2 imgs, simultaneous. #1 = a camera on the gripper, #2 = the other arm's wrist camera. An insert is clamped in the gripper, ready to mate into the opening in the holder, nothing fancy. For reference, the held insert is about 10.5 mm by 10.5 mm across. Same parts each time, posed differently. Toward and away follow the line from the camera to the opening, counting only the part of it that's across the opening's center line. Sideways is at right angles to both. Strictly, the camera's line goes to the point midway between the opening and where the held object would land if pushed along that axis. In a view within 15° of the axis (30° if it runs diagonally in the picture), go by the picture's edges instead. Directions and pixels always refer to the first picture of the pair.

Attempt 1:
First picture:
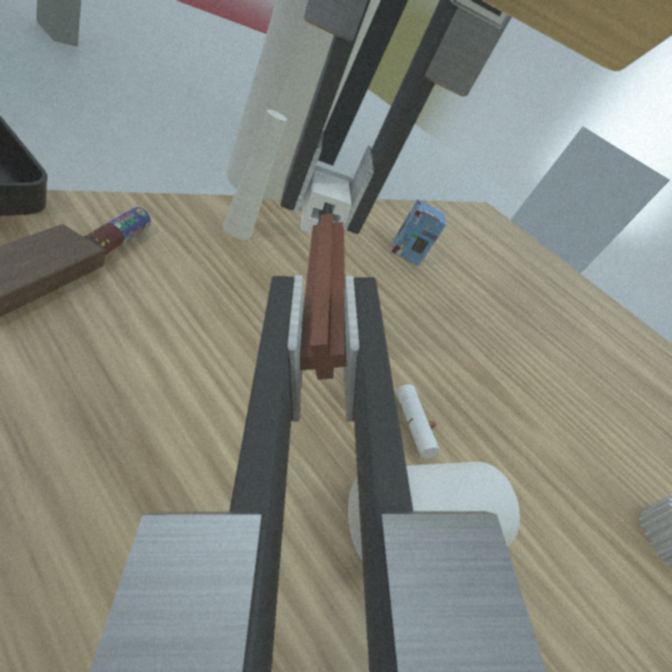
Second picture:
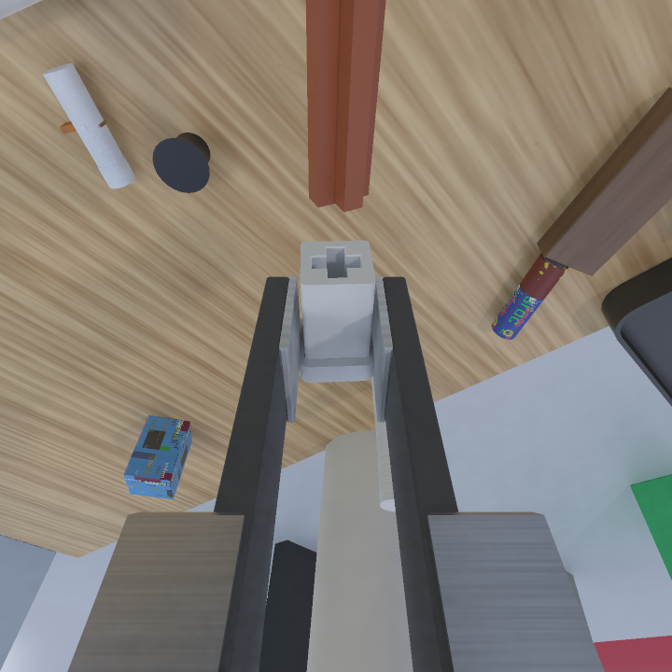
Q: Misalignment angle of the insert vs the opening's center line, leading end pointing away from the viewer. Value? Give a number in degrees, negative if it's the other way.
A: 1
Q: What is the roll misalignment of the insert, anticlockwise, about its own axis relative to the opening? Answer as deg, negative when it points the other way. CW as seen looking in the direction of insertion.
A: 26
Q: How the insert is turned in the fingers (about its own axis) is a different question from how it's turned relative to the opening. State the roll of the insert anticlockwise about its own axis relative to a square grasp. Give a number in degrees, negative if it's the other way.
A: 8
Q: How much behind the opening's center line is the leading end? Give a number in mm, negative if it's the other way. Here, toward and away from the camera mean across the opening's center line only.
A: -3.8
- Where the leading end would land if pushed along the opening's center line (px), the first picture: [328, 207]
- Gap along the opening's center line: 17.6 mm

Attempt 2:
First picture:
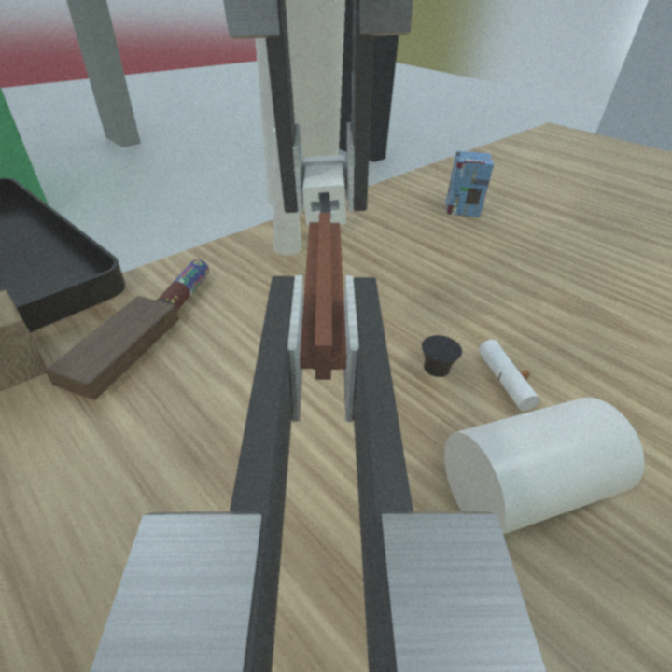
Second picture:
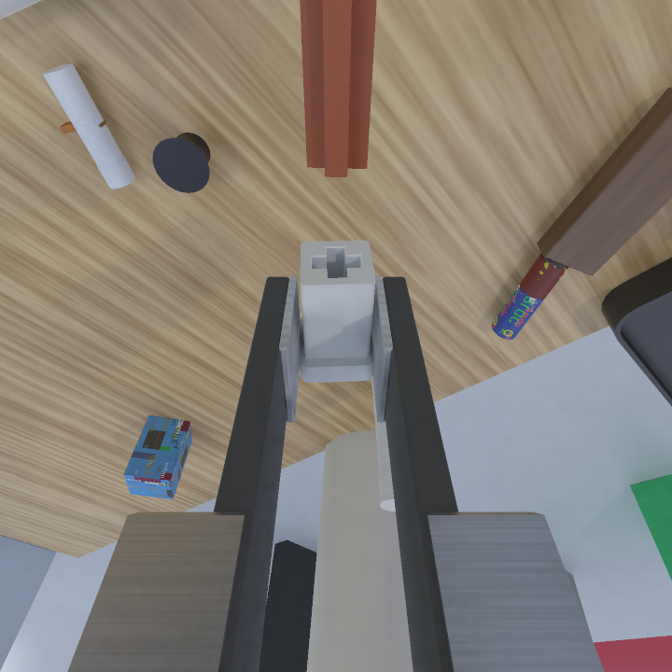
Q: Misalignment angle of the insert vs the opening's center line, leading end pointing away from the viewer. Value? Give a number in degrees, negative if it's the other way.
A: 0
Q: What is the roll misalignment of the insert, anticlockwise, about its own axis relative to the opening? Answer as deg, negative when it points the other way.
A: -5
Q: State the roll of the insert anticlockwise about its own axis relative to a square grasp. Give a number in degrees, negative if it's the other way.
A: 0
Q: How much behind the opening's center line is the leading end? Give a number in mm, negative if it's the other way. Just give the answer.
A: -2.4
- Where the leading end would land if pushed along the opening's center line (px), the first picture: [324, 200]
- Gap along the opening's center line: 23.2 mm

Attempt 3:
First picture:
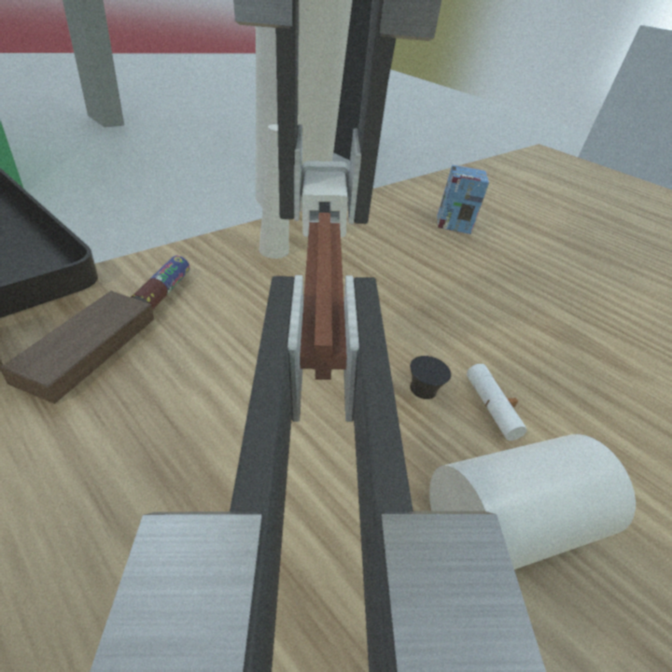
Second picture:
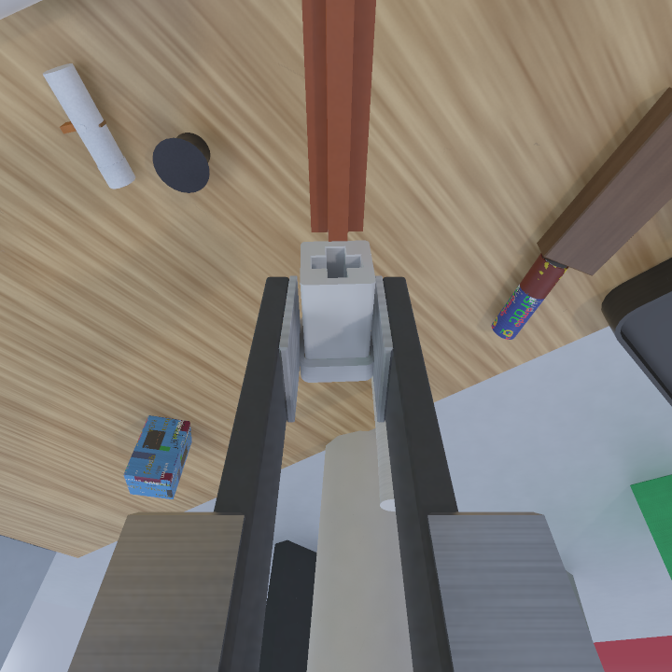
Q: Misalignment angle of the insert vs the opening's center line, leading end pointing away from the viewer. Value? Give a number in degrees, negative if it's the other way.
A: 0
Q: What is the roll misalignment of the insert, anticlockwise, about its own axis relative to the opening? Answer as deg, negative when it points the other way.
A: 0
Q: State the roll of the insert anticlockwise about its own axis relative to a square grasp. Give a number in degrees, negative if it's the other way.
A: 0
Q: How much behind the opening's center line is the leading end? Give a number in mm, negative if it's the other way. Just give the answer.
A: 0.0
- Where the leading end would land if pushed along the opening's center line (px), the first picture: [324, 216]
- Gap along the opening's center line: 8.7 mm

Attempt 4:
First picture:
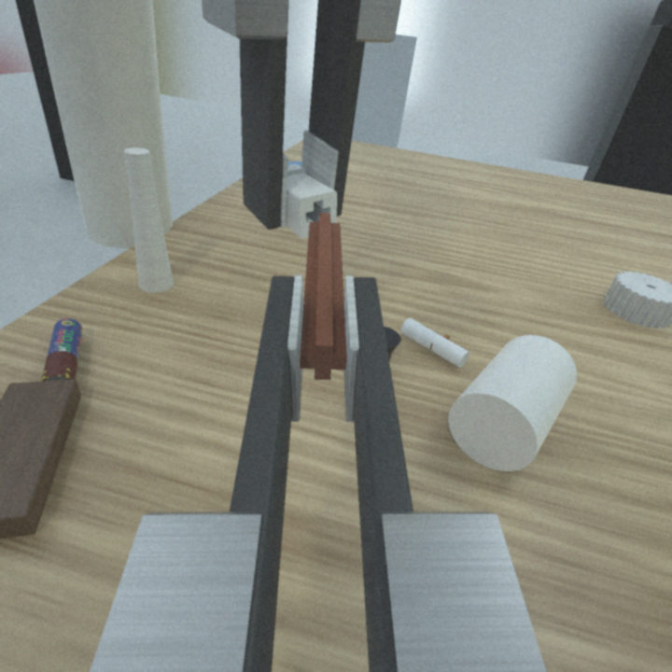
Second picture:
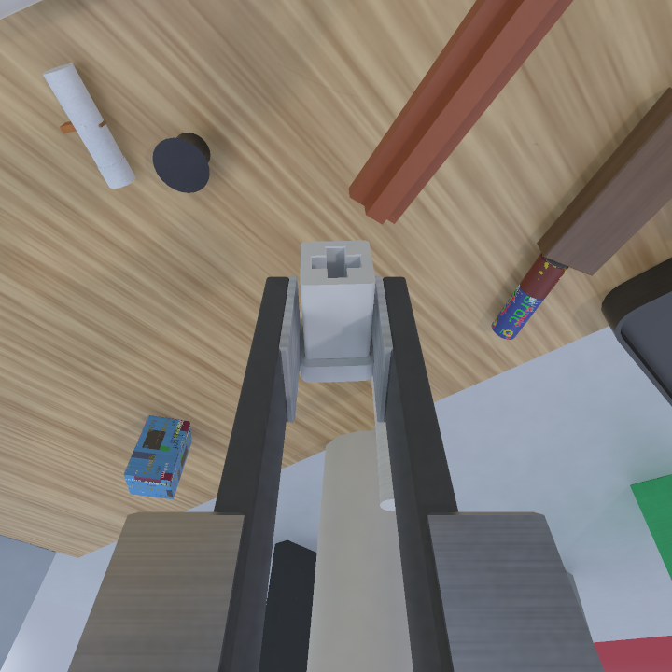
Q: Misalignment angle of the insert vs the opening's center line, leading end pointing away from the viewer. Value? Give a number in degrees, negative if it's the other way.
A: 25
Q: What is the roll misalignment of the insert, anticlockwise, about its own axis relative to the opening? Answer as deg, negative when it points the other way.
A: -2
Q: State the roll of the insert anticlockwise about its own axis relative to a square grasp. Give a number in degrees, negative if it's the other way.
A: -2
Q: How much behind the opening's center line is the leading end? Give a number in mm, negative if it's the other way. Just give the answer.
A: -6.6
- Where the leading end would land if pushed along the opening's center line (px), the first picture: [303, 212]
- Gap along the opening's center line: 14.6 mm

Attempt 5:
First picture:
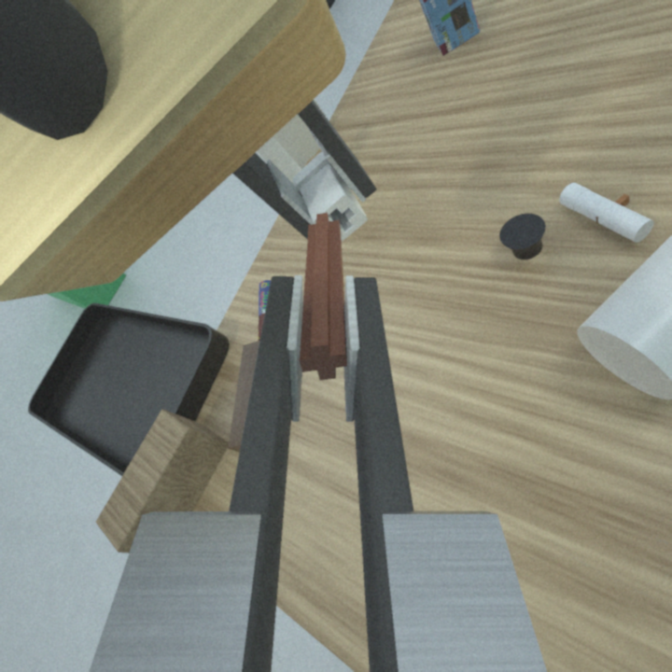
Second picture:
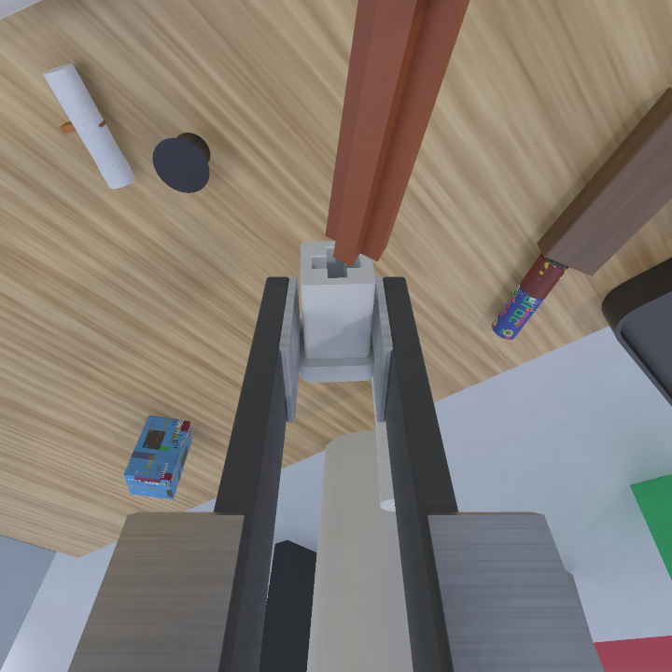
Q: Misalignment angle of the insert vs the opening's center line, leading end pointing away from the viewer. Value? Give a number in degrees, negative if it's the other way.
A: 14
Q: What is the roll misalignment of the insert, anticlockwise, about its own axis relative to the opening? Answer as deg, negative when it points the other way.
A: -30
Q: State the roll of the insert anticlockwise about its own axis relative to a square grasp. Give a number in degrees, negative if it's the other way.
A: 11
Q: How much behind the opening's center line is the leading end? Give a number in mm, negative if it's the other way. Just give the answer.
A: -10.8
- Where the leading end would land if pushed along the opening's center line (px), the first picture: [315, 206]
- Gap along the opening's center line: 13.2 mm

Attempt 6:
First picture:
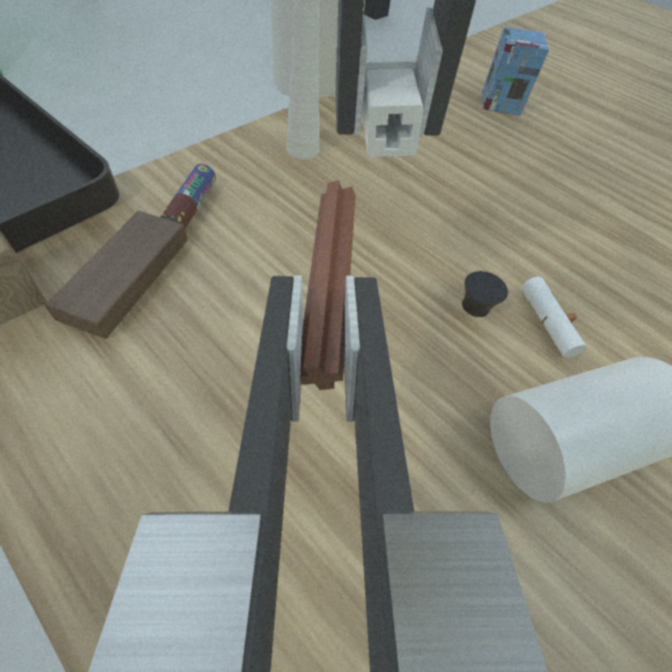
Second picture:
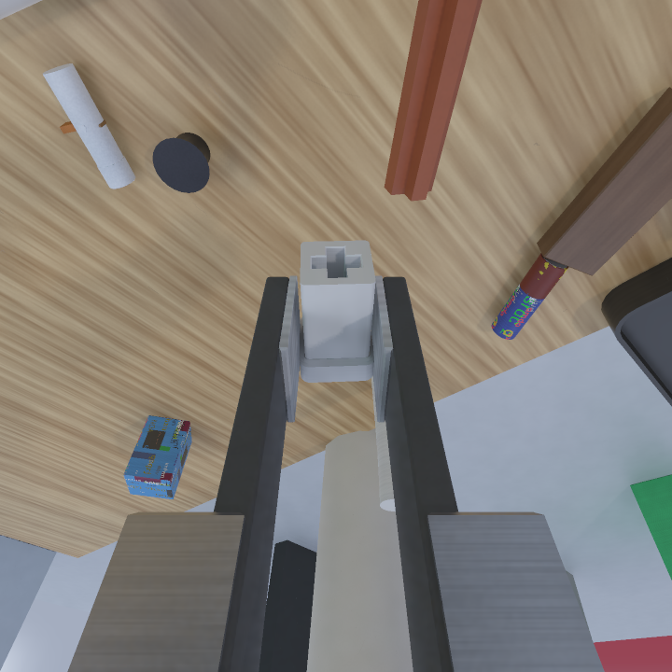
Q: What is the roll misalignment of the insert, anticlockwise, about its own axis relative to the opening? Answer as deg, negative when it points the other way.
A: 18
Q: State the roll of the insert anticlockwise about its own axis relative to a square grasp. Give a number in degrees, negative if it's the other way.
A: 20
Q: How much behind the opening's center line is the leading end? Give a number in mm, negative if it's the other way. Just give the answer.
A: 13.4
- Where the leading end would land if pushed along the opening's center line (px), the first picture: [337, 179]
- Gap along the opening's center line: 8.5 mm
